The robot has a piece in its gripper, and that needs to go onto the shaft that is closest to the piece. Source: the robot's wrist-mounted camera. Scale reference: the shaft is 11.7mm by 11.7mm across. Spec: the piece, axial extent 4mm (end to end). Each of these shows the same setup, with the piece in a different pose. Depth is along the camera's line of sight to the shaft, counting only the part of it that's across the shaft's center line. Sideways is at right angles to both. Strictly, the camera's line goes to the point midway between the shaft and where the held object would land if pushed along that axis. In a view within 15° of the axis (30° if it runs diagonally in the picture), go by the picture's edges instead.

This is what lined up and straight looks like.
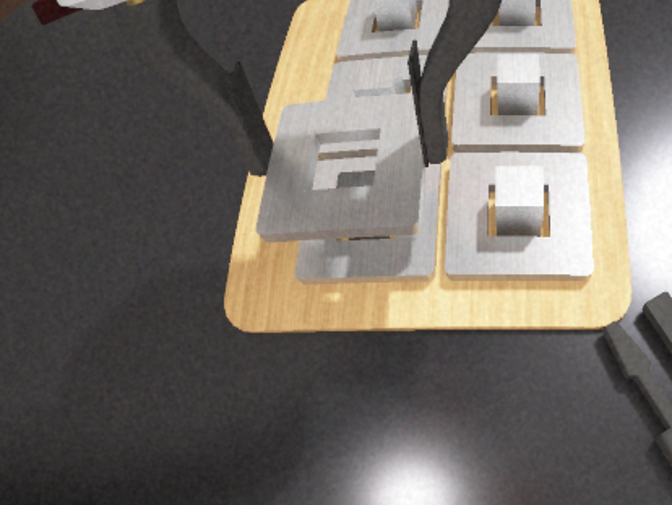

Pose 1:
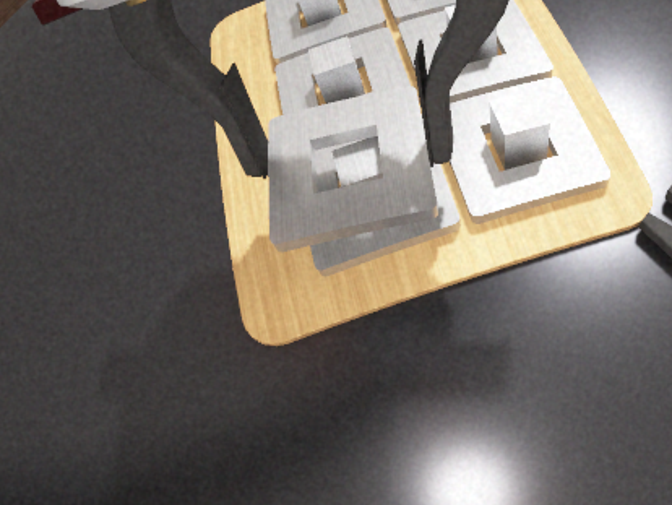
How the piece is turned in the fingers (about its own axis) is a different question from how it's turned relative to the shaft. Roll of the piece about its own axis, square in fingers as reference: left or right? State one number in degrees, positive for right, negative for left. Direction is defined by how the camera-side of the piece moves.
12
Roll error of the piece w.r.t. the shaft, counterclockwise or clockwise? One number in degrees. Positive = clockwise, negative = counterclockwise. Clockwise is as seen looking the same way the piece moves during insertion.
7
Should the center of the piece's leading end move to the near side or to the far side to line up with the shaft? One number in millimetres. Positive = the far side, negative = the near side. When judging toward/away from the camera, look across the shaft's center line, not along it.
1.9
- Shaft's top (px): (359, 160)
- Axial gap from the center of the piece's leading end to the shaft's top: 1.1 mm

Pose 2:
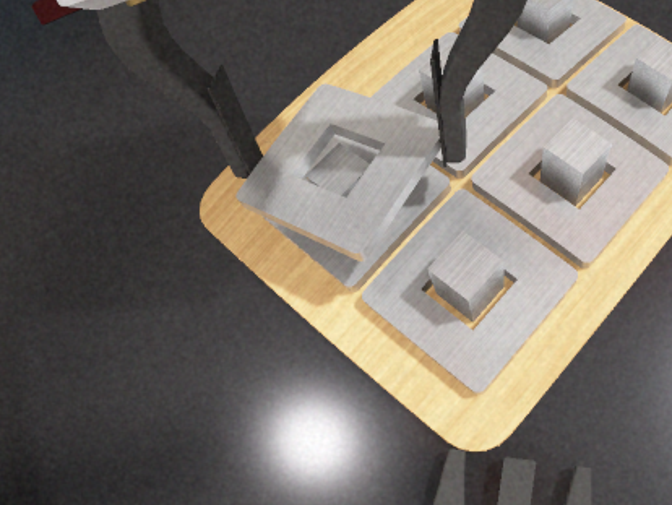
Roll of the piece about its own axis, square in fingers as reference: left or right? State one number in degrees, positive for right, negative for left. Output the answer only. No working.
-27
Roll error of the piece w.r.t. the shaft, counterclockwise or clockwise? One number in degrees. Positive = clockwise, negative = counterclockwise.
-12
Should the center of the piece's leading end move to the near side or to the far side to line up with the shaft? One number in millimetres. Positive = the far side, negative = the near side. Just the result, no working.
1.1
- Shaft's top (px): (337, 170)
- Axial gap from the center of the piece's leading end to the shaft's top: 1.0 mm

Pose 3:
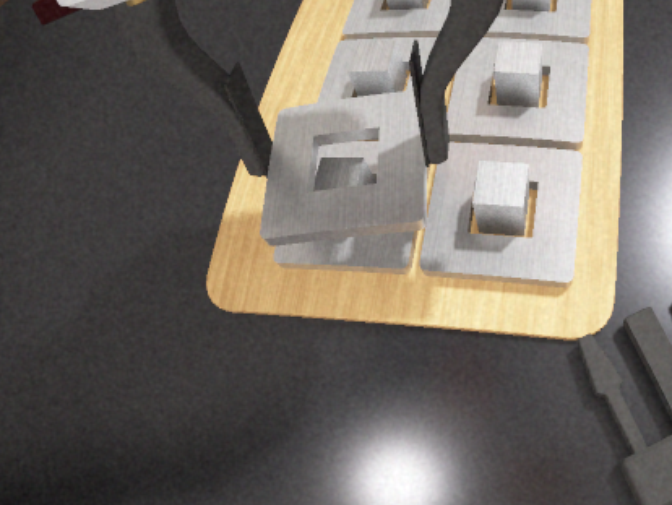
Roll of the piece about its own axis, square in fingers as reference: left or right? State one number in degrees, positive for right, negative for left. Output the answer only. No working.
4
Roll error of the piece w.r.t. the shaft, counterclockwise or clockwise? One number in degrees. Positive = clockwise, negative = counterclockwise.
-10
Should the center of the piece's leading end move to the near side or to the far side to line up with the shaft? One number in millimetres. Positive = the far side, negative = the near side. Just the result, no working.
3.1
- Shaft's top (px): (336, 177)
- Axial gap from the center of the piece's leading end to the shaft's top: 4.7 mm

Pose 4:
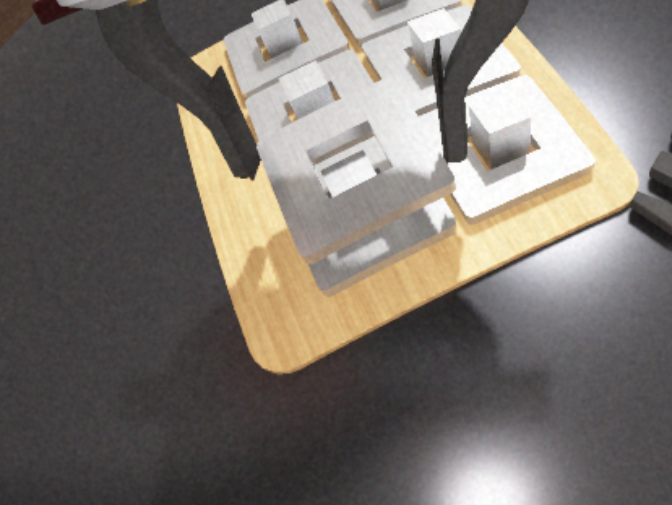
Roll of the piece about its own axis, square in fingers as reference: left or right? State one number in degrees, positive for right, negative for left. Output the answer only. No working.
28
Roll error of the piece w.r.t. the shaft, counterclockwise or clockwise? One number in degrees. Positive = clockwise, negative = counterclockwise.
0
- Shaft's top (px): (349, 176)
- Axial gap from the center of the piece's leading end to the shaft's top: 2.6 mm

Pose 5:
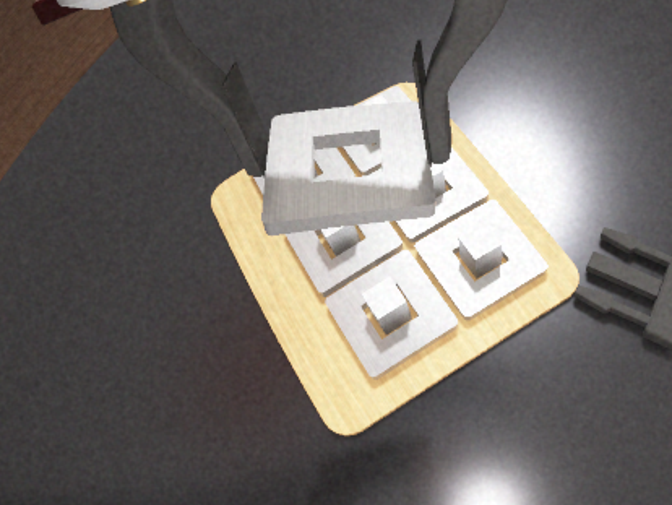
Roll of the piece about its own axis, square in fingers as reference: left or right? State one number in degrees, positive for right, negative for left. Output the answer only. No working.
12
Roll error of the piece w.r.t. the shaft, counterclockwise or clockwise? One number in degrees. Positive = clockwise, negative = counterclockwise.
24
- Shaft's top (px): (383, 297)
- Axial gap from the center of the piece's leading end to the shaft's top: 73.8 mm

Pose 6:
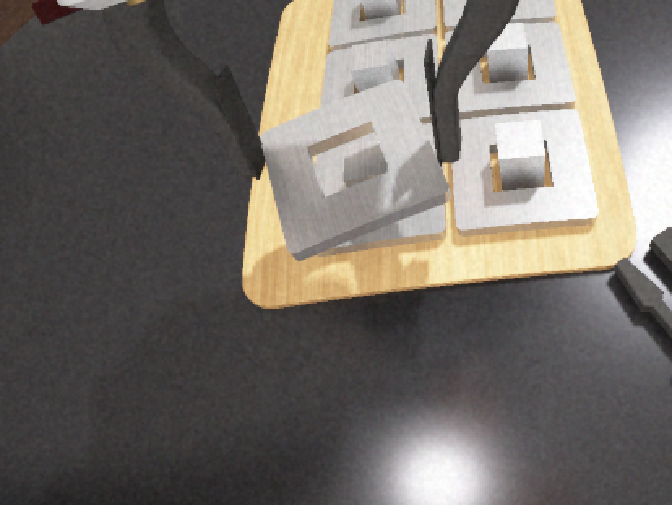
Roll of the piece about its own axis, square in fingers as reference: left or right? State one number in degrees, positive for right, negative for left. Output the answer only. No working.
22
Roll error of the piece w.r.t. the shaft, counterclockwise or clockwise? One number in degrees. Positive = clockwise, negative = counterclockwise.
-17
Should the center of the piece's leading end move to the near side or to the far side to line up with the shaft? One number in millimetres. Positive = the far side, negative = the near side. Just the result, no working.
10.3
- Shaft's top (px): (365, 159)
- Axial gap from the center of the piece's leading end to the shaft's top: 11.8 mm

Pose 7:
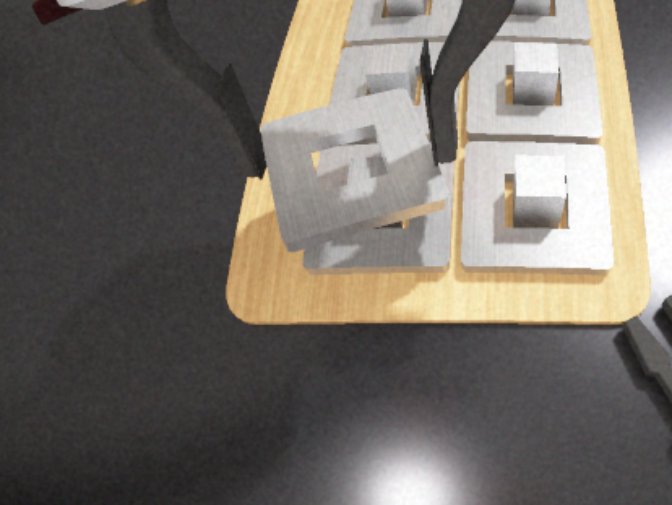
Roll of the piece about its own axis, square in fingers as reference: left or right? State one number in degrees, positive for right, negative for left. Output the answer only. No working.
21
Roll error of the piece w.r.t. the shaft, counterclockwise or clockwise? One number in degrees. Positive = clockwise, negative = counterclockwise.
-21
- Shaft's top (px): (371, 176)
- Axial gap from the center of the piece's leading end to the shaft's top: 4.2 mm
